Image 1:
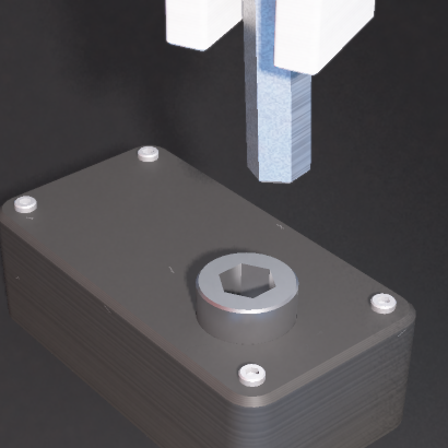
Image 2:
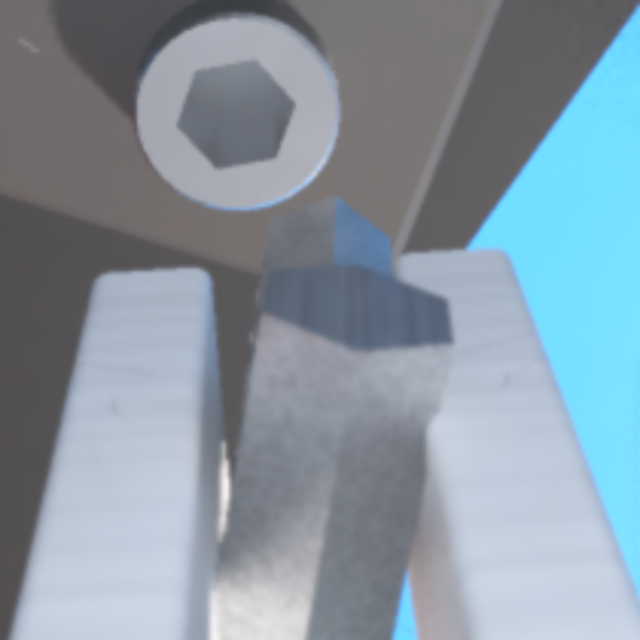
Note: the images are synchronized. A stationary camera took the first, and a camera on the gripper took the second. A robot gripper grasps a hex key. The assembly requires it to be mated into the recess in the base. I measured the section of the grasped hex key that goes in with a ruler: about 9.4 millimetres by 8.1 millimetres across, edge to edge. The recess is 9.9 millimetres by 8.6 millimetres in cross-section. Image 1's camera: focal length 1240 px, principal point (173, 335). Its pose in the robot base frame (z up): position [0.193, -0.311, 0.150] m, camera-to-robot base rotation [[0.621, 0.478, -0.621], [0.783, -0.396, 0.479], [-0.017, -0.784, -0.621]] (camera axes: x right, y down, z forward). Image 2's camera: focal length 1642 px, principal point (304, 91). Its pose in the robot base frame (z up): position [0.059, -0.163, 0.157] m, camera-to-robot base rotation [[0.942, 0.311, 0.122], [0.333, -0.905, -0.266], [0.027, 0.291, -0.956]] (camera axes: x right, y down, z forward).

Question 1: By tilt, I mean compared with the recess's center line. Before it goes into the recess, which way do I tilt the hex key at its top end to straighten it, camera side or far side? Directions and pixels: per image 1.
Camera side
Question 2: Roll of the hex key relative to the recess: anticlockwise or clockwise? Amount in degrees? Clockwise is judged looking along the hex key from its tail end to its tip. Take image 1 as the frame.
anticlockwise, 10 deg
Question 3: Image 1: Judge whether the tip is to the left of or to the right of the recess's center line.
right
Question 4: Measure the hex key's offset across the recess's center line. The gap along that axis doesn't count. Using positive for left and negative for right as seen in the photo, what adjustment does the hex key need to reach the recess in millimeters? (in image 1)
+4.3 mm
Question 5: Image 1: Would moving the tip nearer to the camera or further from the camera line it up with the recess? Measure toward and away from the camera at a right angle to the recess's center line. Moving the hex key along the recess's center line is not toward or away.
further
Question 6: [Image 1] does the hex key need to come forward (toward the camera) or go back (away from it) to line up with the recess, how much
back, 5.1 mm
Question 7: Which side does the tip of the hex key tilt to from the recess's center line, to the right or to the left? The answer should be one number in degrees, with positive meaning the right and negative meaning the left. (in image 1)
3
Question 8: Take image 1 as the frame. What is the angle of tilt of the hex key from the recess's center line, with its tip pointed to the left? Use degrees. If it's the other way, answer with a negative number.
-3
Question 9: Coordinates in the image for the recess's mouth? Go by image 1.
(247, 280)
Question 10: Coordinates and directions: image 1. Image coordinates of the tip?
(278, 171)
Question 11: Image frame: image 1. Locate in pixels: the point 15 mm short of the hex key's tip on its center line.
(277, 76)
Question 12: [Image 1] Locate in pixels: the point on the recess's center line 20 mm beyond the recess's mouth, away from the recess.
(249, 174)
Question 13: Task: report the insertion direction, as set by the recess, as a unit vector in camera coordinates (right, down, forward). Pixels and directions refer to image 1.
[0.02, 0.78, 0.62]
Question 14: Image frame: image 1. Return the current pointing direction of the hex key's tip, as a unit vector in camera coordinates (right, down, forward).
[0.06, 0.81, 0.59]
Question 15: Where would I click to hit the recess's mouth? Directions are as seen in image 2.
(236, 114)
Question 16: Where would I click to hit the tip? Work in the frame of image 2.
(324, 257)
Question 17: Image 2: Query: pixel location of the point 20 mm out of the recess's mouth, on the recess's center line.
(232, 203)
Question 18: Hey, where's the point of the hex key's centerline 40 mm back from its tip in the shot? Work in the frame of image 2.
(307, 599)
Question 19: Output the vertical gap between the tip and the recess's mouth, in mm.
23.8 mm
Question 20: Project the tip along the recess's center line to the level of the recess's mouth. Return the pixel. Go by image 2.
(313, 143)
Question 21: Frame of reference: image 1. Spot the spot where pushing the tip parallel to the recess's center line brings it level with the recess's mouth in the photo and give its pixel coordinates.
(273, 300)
